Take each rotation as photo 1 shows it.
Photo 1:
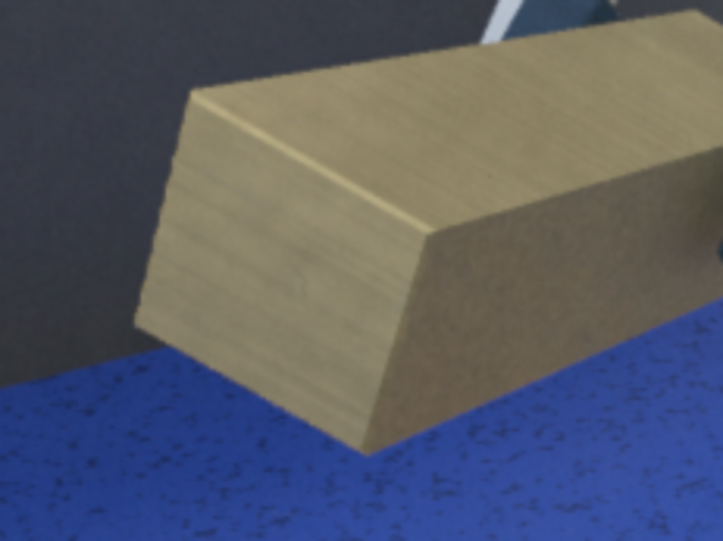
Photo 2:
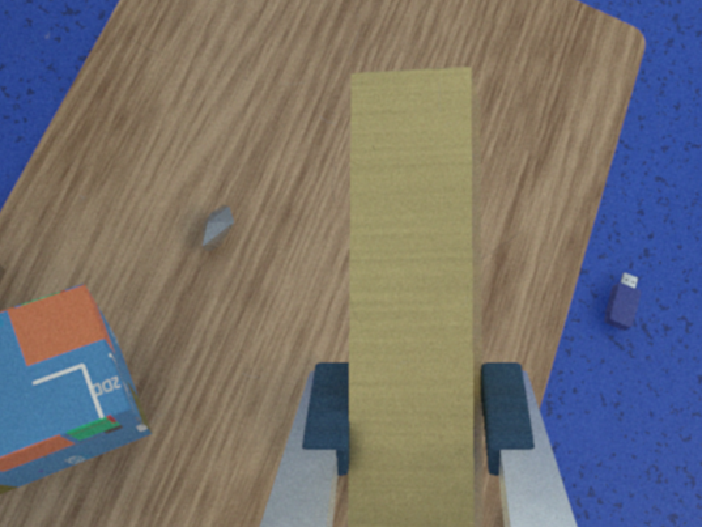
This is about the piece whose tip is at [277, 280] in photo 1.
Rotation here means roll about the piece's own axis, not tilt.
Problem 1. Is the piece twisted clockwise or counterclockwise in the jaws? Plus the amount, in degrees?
9 degrees clockwise
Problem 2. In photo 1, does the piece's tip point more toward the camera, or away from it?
toward
